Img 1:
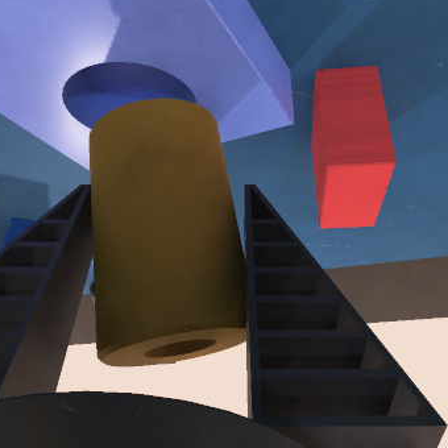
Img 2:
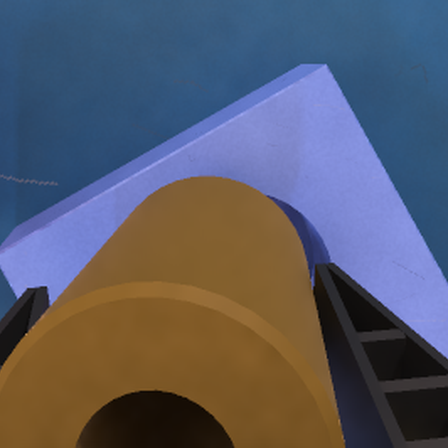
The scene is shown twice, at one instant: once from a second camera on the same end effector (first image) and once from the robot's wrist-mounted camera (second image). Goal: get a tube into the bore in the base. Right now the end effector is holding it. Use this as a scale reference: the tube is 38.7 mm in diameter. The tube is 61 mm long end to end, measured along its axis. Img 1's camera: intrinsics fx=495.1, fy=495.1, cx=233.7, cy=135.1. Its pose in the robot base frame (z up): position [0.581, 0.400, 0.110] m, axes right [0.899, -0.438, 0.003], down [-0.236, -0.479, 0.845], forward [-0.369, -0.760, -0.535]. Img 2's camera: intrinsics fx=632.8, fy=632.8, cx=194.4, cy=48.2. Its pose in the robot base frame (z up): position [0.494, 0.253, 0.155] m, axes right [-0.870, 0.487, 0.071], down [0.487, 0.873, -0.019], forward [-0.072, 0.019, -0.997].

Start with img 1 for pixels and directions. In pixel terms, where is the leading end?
(155, 137)
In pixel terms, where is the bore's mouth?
(131, 105)
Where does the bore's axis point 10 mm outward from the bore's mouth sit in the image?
(127, 133)
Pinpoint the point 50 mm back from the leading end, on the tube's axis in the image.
(175, 303)
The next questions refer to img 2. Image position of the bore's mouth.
(240, 287)
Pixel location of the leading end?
(208, 274)
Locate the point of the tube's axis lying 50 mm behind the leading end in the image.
(171, 417)
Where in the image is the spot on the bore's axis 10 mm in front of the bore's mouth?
(247, 306)
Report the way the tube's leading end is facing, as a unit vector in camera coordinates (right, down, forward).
[0.11, 0.02, 0.99]
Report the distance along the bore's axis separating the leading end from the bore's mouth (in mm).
8 mm
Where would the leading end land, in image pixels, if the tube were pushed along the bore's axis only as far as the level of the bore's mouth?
(205, 262)
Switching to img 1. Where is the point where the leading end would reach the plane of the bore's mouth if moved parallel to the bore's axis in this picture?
(157, 116)
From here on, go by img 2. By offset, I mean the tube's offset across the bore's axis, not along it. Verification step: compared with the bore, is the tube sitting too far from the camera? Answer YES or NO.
NO
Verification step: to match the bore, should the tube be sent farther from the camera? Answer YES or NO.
YES
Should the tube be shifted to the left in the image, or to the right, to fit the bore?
It should be shifted to the right.
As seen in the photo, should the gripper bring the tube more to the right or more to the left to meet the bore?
It should bring it more to the right.
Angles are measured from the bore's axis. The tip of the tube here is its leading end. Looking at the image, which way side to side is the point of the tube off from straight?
Right
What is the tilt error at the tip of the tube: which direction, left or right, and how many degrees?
Right, 10°
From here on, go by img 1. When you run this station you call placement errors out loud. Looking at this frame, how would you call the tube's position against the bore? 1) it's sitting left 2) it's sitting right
2
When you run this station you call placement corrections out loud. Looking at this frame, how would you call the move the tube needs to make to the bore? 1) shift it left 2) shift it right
1
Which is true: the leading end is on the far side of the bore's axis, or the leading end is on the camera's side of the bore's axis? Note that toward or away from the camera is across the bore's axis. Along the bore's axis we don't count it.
Far side
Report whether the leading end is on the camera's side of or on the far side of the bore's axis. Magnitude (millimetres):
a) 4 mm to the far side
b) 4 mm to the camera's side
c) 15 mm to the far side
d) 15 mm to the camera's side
a
